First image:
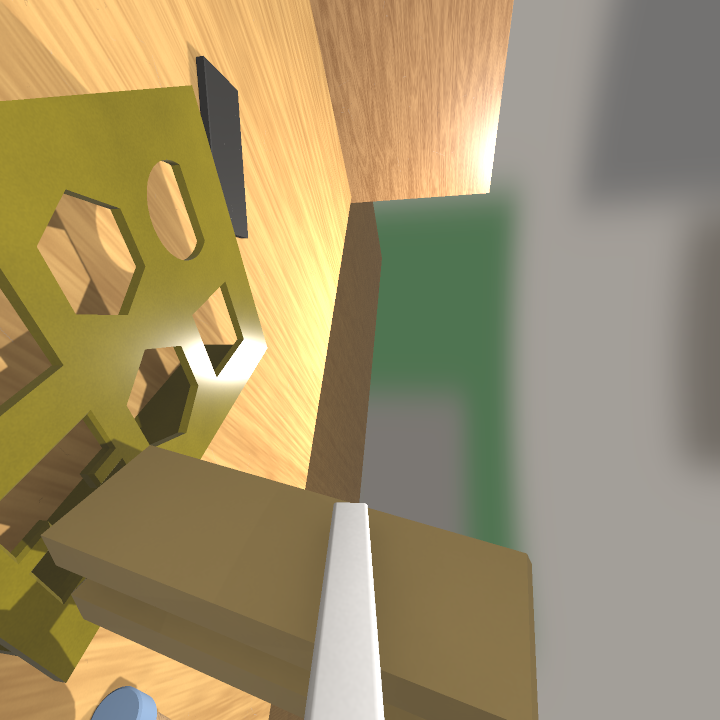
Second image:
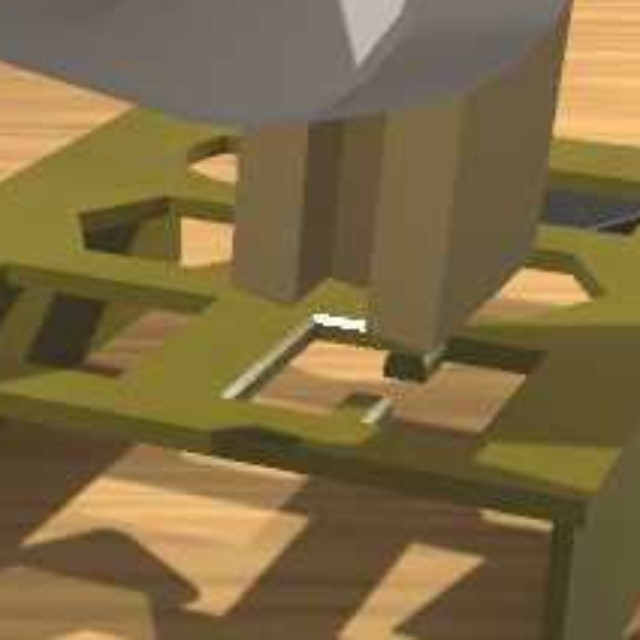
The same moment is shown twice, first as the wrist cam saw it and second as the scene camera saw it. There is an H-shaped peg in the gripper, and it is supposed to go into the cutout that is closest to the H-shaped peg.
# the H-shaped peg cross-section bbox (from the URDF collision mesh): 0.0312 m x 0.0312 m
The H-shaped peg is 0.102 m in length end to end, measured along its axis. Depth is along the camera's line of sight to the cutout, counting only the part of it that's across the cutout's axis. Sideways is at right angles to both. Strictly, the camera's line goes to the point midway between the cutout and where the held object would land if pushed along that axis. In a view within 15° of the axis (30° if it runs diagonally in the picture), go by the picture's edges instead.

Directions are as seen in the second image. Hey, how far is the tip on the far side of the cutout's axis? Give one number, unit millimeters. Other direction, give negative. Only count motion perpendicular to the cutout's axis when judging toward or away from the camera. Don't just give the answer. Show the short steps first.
The second image: tip at [382, 278], cutout at [389, 373]
The first image: tip at [114, 526], cutout at [77, 503]
Let g be the gap along the axis, d the offset away from the second image's camera, and s the offset to the right in the second image
s ≈ -1.8 mm
In the second image it looks 13.2 mm out along the axis: 0.93 g + 0.37 d = 13.2
In the first image it looks 4.8 mm across the axis (down is positive): -0.97 d + 0.25 s = 4.8
Solving: g = 16.3 mm, d = -5.4 mm
=> -5.4
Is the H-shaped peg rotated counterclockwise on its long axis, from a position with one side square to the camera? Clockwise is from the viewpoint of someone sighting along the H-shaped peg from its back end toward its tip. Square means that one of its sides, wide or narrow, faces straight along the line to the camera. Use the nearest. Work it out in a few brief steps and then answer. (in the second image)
Across its tip, its midline runs from [293, 247] to [475, 309]
Square to the camera, that would run from [280, 268] to [486, 288]
So it's rolled about 25° clockwise
=> No
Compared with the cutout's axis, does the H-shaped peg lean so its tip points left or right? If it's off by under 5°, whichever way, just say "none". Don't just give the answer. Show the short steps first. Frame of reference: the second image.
Tip at [382, 278]
20 mm back along its center line: [396, 148]
If it were straight, that would be at [391, 138]
The difference has a component of 5.9 px right
At about 7.45 px/mm, that's 5.9 / 7.45 = 0.8 mm
Its back end leans asin(0.8 / 20) = 2° that way, so its tip points left
=> none
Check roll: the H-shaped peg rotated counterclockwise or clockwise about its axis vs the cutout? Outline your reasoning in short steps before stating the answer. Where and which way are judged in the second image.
Across its tip, its midline runs from [293, 247] to [475, 309]
Matched to the cutout, that would run from [287, 254] to [481, 302]
So it's rolled about 8° clockwise
=> Clockwise
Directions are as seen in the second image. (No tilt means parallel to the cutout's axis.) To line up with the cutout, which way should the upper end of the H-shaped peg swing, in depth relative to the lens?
Away from the lens
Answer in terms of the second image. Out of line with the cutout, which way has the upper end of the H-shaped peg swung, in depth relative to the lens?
Toward the lens
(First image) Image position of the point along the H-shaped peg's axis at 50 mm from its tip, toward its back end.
[284, 587]
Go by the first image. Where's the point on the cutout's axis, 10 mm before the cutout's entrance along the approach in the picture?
[108, 506]
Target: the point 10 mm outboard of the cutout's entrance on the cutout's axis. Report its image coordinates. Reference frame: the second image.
[393, 308]
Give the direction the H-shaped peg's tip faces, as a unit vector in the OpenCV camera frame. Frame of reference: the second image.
[-0.03, 0.79, 0.61]
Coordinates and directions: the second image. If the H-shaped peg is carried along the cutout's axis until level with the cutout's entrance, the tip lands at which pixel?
[375, 386]
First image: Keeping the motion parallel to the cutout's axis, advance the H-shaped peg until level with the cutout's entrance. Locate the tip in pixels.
[62, 521]
